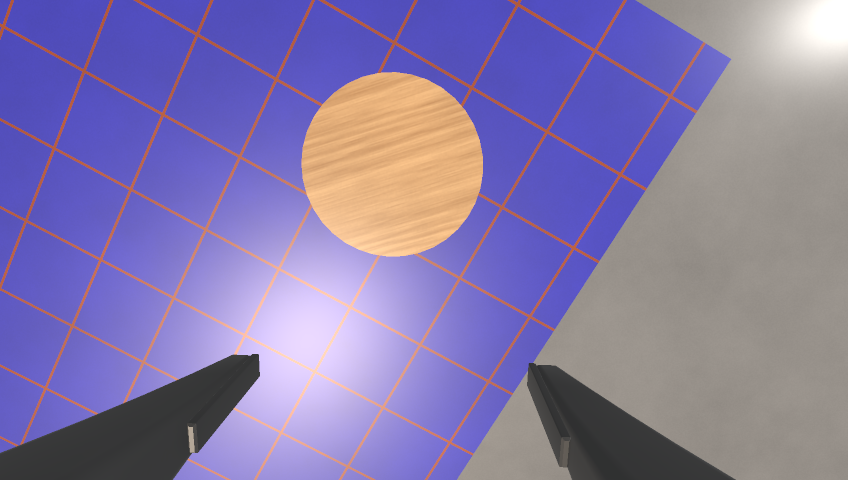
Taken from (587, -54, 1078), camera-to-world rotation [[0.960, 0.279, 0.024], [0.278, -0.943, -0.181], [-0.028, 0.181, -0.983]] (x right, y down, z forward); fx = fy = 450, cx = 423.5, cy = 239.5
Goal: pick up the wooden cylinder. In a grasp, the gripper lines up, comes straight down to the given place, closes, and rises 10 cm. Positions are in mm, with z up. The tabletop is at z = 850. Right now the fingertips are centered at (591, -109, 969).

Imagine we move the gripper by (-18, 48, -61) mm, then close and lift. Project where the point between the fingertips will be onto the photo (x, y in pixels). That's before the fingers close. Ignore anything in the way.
(397, 166)

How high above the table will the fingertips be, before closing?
58 mm

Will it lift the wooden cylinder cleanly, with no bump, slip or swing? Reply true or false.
true

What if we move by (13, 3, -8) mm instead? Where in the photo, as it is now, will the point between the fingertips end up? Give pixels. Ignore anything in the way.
(443, 358)

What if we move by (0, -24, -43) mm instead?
(386, 374)

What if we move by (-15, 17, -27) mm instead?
(368, 266)

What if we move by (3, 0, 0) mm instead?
(403, 372)
